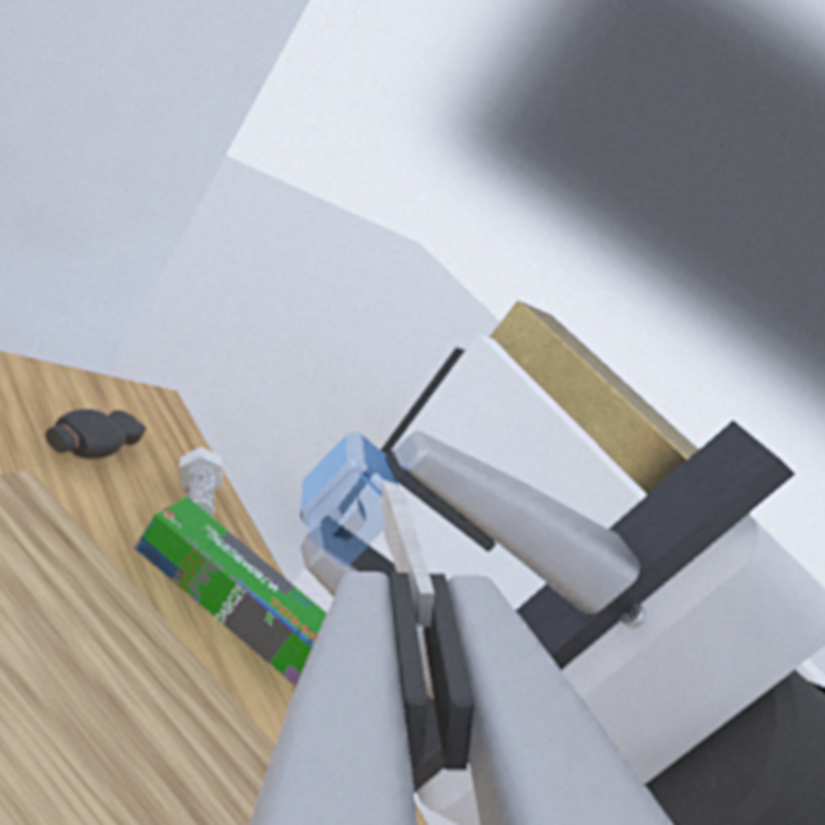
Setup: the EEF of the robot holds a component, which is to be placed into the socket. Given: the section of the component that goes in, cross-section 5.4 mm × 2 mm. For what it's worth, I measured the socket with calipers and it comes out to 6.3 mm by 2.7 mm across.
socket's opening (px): (350, 527)
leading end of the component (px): (388, 496)
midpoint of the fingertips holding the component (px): (415, 601)
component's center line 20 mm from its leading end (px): (408, 558)
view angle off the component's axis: 25°
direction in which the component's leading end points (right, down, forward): [-0.05, -0.36, 0.93]
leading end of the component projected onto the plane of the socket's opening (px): (384, 472)
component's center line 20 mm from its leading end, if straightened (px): (397, 556)
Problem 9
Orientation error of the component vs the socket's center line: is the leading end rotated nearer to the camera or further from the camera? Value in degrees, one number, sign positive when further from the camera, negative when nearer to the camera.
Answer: -1
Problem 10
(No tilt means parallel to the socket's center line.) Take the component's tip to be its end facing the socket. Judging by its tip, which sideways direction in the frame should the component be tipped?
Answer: Right
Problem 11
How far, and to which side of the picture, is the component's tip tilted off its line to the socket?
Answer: 4° to the left
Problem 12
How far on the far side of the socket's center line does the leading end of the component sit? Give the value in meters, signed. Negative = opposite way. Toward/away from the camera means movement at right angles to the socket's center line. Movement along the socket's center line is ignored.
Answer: -0.0091
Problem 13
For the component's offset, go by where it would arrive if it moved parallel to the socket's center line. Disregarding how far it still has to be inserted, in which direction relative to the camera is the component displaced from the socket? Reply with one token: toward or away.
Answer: toward
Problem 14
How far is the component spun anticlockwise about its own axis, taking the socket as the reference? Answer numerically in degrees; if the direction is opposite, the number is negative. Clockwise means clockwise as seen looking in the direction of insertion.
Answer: +41
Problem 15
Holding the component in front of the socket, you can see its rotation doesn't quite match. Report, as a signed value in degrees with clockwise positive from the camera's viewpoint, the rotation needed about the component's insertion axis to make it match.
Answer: +41 degrees
